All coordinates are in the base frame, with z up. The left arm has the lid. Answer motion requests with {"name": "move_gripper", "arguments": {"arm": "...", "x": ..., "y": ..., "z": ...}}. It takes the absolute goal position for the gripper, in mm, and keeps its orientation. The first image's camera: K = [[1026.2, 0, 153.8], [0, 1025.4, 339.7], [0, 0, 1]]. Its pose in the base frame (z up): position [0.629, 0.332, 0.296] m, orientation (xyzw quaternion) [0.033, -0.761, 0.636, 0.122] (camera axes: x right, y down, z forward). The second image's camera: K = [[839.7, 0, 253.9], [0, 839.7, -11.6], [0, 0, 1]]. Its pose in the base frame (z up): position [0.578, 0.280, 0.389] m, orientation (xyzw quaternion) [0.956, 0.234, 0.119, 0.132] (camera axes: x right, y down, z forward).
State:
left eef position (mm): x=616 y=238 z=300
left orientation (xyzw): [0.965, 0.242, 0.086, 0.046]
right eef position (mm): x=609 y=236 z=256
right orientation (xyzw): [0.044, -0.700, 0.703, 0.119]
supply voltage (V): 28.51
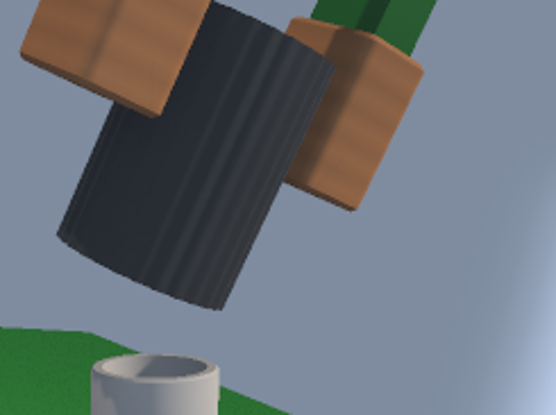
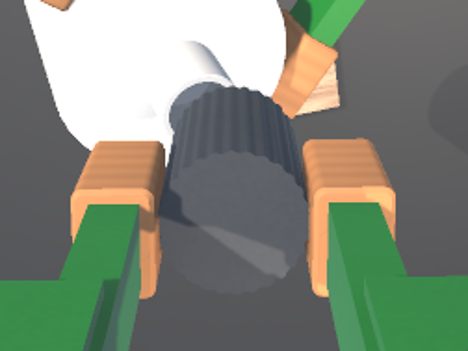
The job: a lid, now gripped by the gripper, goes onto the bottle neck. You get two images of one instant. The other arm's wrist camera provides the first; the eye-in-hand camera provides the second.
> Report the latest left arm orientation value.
[0.965, 0.242, 0.086, 0.046]

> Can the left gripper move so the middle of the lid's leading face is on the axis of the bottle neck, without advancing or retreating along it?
{"name": "move_gripper", "arguments": {"arm": "left", "x": 615, "y": 237, "z": 300}}
